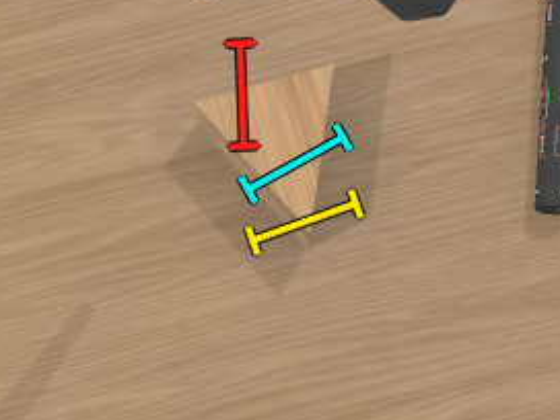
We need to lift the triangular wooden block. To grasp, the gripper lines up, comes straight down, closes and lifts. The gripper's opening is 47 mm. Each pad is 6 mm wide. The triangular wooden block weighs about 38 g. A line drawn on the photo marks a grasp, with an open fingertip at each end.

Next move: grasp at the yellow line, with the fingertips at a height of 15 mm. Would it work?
Yes.
